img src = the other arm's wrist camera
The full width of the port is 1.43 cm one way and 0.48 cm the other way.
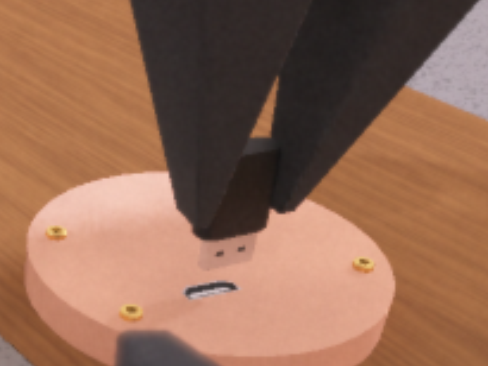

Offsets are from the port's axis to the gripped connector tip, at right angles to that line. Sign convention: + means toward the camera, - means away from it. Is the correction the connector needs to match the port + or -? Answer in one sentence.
The correction is +.
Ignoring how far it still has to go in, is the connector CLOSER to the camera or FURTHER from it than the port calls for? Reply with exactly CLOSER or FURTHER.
FURTHER
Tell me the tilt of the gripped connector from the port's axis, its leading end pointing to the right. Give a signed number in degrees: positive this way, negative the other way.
1
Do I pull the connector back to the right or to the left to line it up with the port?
left
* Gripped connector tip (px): [222, 262]
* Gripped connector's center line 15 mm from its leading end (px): [233, 207]
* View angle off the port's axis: 60°
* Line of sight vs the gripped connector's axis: 60°
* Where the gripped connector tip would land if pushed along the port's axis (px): [217, 285]
